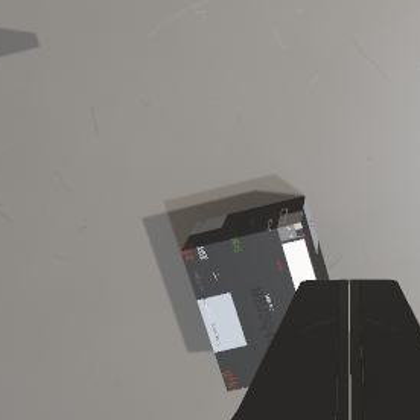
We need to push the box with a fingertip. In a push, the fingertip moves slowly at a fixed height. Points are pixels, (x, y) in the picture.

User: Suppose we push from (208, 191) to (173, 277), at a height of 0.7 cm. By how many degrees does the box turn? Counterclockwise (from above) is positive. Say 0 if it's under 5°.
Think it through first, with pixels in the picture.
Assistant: In the picture, it goes mostly down.
The center of mass is at (267, 291). Projected to the push's height, it's at (269, 282).
The push's line passes left of the center of mass.
Pushing down, left of the center of mass, turns it counterclockwise.
Answer: 39
